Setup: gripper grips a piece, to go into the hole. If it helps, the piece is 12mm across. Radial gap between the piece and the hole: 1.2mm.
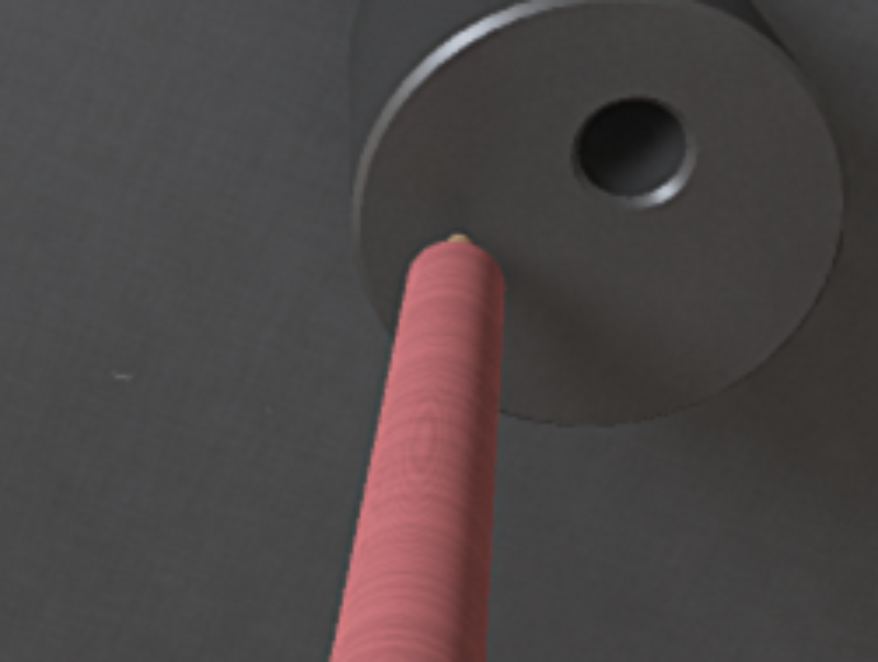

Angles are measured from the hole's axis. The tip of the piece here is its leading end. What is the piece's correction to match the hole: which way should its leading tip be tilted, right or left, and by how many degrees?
Left, 6 degrees
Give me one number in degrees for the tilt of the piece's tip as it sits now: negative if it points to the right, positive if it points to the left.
-6°
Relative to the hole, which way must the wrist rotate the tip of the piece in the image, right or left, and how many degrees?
Left, 6 degrees
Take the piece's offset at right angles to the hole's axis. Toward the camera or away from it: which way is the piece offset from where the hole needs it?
Away
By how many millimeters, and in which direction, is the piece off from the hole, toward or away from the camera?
4.7 mm away from the camera
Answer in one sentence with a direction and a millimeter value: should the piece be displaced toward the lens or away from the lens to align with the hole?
It should be displaced 4.7 mm toward the lens.
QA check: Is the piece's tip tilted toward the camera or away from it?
The tip is tilted 9° away from the camera.
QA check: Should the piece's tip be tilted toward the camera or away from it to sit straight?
The tip should be tilted 9° toward the camera.
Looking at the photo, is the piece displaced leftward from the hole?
Yes
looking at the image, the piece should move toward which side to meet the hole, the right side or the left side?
the right side
